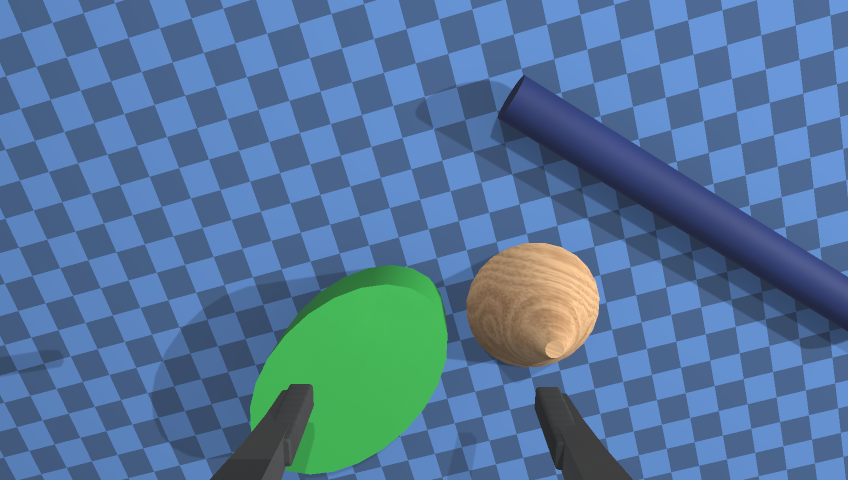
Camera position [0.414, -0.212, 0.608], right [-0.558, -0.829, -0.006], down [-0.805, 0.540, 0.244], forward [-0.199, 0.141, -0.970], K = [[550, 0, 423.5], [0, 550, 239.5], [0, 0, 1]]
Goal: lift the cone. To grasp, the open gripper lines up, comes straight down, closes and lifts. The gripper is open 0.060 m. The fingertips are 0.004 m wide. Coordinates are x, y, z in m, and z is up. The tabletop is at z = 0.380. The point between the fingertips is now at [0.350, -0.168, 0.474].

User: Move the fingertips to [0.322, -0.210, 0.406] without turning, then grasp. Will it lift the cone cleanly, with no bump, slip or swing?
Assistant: No

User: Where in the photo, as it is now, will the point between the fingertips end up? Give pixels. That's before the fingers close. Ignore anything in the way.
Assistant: [554, 305]

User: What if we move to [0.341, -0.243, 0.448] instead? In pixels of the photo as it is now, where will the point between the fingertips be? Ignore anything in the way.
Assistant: [648, 250]

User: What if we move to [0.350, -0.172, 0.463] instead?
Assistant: [436, 371]

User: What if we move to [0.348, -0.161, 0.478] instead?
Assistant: [407, 422]

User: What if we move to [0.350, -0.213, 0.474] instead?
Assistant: [568, 309]

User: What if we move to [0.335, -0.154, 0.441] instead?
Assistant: [415, 398]
